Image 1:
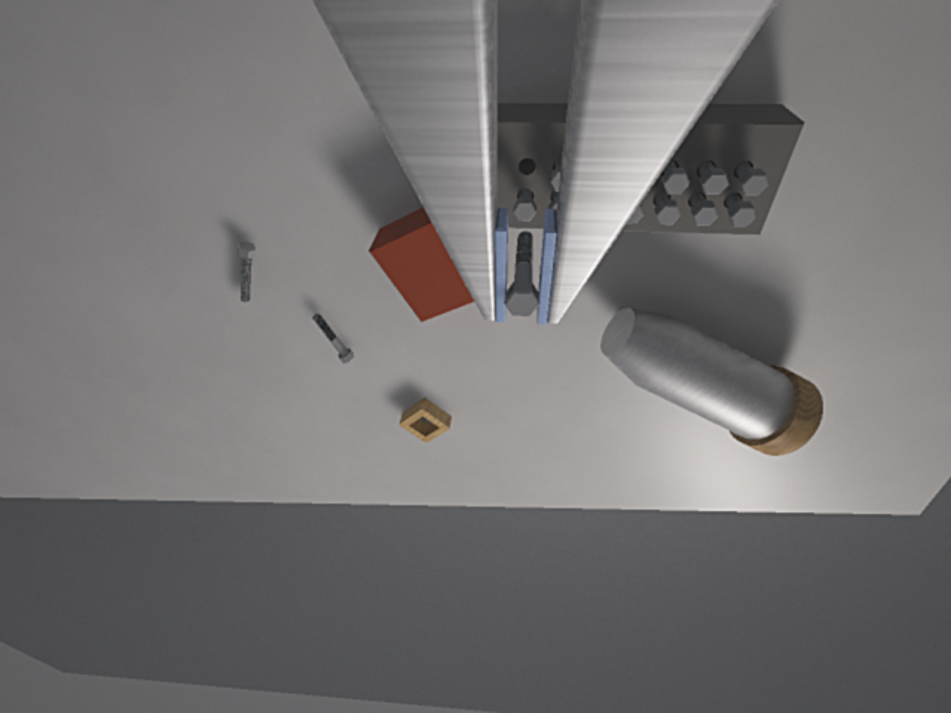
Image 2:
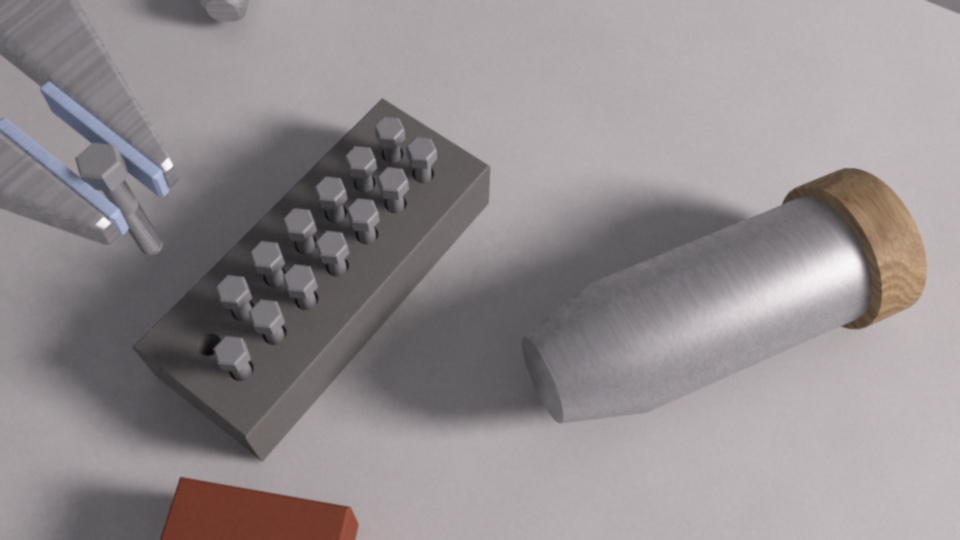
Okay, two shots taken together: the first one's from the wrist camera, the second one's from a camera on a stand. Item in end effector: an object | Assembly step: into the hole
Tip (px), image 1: (525,238)
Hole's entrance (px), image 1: (526,166)
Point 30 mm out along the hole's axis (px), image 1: (524,210)
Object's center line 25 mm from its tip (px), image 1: (522,298)
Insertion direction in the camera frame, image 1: [0.11, -0.66, 0.74]
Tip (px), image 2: (151,246)
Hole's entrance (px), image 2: (209,344)
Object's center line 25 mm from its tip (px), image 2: (102,167)
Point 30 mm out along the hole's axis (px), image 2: (170,283)
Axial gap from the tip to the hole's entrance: 44 mm
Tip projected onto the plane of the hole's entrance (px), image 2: (212,342)
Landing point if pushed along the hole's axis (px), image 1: (529,167)
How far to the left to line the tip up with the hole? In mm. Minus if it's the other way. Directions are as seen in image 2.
1
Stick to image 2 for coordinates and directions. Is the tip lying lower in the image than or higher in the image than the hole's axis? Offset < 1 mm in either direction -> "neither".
neither
